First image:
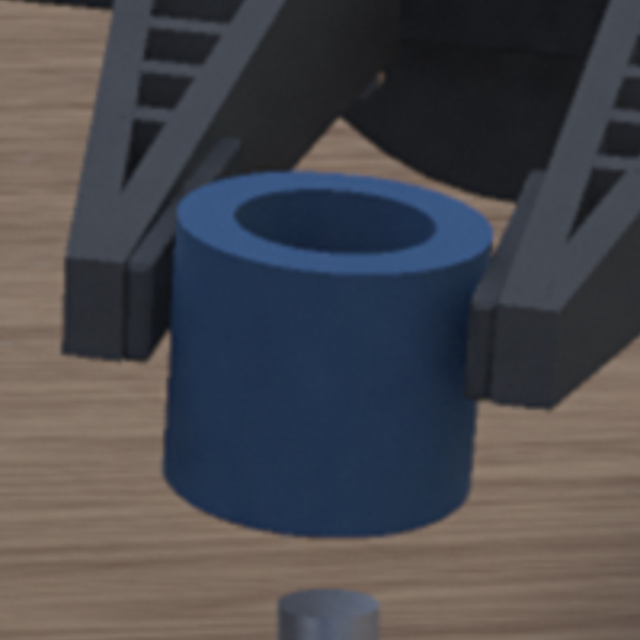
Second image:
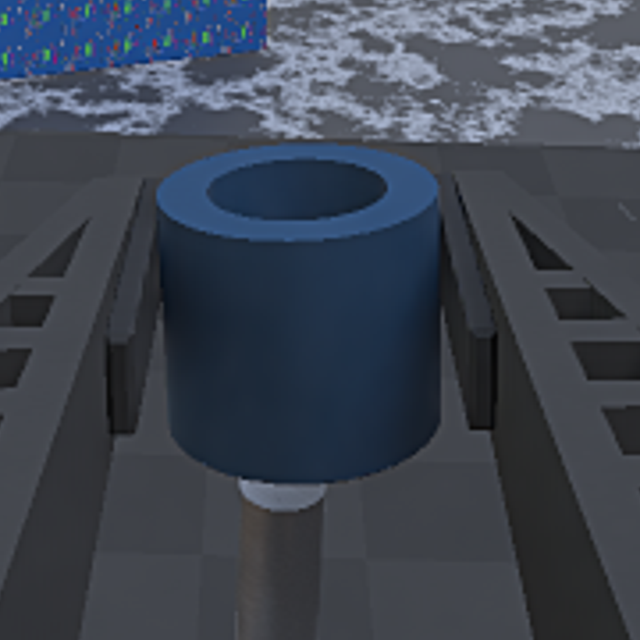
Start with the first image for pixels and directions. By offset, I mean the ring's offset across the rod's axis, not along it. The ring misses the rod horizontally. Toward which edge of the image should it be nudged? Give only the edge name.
right

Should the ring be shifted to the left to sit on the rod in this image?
No

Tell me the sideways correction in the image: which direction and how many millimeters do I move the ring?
Right, 1.0 mm

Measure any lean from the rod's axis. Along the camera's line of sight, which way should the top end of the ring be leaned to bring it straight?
Away from the camera

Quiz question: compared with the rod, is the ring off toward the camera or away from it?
Away from it

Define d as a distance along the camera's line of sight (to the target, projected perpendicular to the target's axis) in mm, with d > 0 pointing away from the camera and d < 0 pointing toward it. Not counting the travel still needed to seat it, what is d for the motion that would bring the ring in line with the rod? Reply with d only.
-2.7

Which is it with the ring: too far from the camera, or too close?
Too far from the camera, 2.7 mm.

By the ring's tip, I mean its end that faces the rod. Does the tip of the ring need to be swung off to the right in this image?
Yes.

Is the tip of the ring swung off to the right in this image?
No.

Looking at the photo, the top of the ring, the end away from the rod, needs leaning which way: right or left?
left
